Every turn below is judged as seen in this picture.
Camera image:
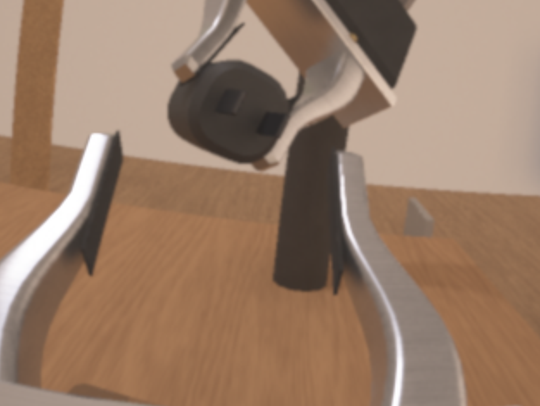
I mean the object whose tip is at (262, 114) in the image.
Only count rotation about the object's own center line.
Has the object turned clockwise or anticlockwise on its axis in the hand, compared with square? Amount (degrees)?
Anticlockwise, 22°

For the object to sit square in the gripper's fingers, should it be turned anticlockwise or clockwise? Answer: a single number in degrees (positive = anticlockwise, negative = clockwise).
-22
